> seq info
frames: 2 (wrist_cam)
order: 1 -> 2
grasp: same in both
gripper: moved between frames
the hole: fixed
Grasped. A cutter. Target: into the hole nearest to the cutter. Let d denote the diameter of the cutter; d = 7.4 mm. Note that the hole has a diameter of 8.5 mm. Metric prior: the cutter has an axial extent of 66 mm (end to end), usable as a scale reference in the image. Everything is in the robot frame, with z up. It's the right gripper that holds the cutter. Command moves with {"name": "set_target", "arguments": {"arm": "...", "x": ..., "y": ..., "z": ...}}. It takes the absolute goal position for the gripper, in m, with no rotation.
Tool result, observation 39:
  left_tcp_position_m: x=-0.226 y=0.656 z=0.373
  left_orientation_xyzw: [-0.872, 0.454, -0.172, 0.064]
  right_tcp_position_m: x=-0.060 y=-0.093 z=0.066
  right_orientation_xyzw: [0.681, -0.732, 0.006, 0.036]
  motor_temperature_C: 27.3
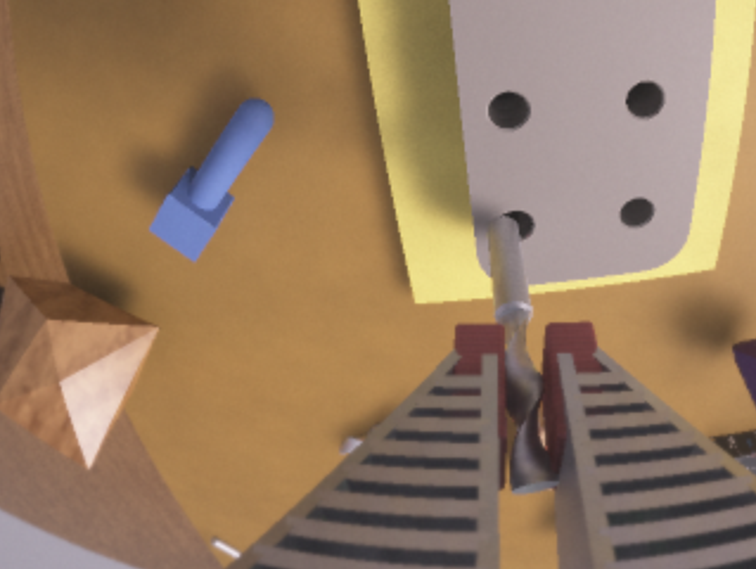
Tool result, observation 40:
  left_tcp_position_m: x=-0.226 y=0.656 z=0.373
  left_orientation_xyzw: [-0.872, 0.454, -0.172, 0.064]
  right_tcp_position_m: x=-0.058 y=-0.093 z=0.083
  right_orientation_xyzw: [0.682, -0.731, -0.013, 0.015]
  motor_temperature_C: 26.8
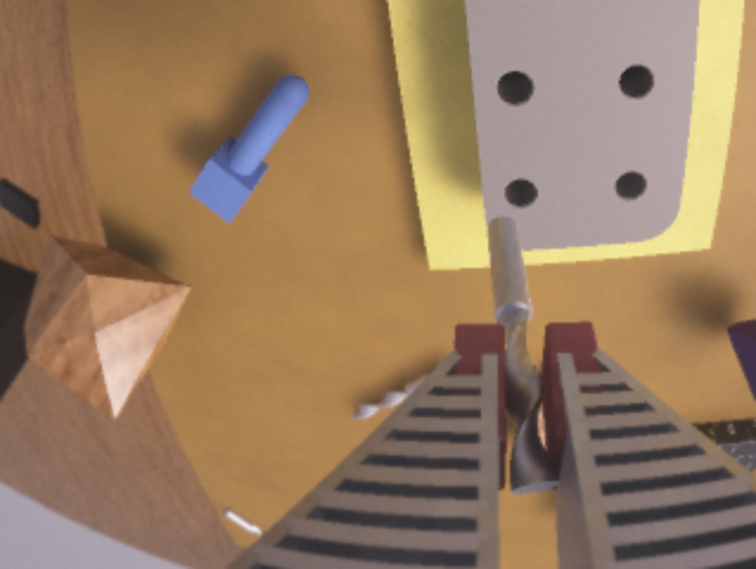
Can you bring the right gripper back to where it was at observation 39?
{"name": "set_target", "arguments": {"arm": "right", "x": -0.060, "y": -0.093, "z": 0.066}}
